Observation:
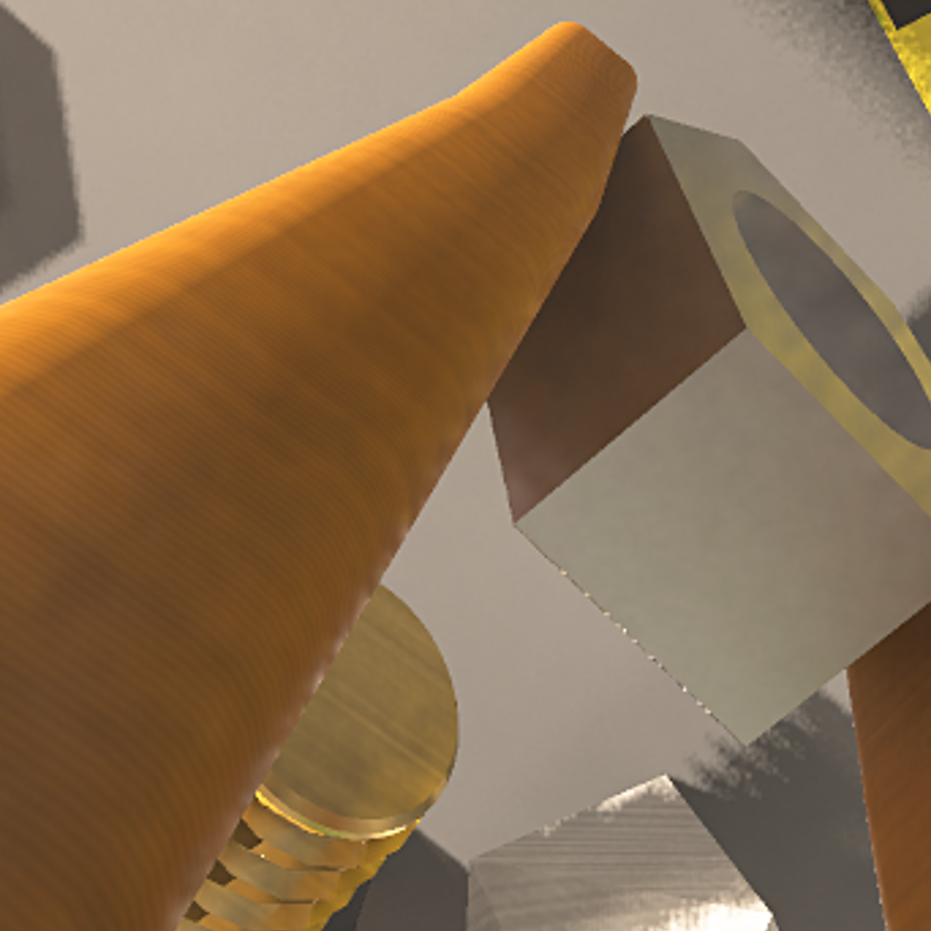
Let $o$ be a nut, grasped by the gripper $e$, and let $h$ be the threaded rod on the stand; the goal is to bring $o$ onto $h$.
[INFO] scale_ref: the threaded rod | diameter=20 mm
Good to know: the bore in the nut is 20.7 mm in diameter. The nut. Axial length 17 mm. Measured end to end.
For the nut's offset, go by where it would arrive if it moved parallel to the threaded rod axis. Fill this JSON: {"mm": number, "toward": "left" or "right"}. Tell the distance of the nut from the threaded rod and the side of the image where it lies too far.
{"mm": 5.2, "toward": "right"}

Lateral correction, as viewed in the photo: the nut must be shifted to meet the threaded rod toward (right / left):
Left

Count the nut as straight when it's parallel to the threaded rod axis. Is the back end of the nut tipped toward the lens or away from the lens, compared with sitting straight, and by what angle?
Away from the lens, 3°

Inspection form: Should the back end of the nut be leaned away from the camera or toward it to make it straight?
The back end should be leaned 3° toward the camera.

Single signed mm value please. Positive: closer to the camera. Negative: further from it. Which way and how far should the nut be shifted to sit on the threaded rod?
4.9

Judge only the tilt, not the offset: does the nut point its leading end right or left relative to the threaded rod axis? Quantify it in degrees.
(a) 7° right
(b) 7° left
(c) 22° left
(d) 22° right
b

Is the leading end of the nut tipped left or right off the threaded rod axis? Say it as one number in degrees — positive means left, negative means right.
7

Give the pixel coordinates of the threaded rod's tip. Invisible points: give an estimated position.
(348, 680)

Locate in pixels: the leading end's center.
(648, 470)

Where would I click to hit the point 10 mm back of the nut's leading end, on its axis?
(757, 378)

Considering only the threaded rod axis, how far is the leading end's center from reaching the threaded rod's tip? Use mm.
23.6 mm

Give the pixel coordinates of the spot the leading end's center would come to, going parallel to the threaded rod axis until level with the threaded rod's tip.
(434, 698)
